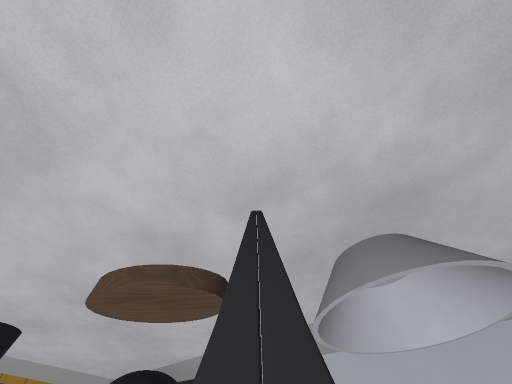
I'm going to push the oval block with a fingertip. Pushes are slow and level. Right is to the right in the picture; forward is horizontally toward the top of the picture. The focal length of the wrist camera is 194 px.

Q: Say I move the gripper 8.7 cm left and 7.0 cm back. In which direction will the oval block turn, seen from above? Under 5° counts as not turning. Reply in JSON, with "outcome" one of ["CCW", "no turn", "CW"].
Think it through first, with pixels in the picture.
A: The push goes from (256, 213) to (142, 284).
In the picture, it goes mostly left.
The center of mass is at (161, 295). Projected to the push's height, it's at (163, 291).
The push's line passes above the center of mass.
Pushing left, above the center of mass, turns it counterclockwise.
Answer: {"outcome": "CCW"}

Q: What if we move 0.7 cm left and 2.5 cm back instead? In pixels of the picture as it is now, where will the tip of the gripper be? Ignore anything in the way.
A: (245, 243)

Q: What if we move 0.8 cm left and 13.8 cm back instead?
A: (248, 320)
